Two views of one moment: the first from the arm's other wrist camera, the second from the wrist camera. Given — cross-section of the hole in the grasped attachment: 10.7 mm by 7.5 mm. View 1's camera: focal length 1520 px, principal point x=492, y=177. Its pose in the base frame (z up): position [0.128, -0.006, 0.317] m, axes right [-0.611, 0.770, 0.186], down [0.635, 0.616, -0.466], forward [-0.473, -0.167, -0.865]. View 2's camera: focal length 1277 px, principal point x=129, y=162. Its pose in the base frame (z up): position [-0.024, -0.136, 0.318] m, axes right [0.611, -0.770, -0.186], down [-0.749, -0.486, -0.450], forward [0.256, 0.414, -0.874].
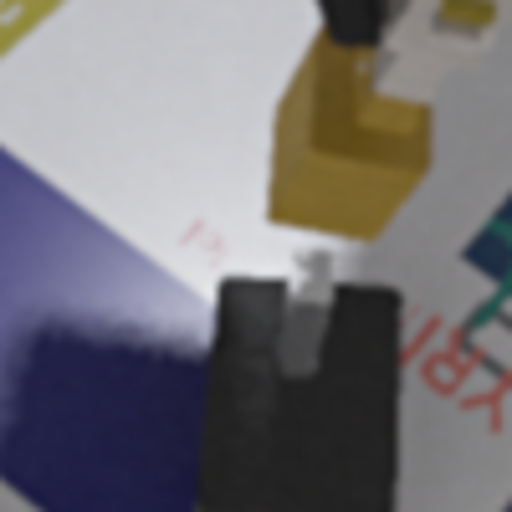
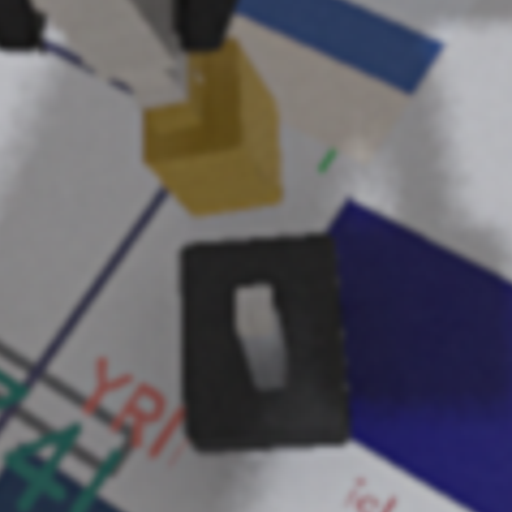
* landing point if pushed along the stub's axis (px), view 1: x=297, y=316
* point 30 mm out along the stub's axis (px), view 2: x=237, y=253
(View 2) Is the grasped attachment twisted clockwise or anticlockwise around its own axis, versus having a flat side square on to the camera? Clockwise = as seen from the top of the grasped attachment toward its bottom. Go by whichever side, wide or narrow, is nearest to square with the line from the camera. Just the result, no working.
clockwise
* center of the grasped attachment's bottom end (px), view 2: x=234, y=159
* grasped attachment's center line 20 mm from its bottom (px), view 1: x=369, y=104
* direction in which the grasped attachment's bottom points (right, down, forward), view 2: [0.38, 0.41, 0.83]
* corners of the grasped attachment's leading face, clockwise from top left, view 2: x=188, y=117, x=278, y=99, x=284, y=204, x=190, y=220
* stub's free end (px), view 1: x=312, y=275
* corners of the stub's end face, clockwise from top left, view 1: x=294, y=247, x=334, y=250, x=331, y=304, x=290, y=301
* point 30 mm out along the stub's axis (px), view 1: x=328, y=196
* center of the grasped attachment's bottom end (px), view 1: x=324, y=174
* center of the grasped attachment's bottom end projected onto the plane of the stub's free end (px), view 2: x=263, y=274
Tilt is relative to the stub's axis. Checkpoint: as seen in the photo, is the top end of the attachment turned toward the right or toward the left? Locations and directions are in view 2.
left
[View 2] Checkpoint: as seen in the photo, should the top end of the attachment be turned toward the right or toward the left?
right
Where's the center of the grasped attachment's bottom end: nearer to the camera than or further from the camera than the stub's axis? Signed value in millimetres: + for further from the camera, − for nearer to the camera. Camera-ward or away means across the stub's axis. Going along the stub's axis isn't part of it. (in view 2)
+7
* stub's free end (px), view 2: x=254, y=311
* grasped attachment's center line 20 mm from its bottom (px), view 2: x=194, y=105
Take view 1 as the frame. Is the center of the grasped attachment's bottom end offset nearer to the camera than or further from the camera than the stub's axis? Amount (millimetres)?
8 mm nearer
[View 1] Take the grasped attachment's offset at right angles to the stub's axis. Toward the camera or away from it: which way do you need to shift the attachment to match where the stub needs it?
Away
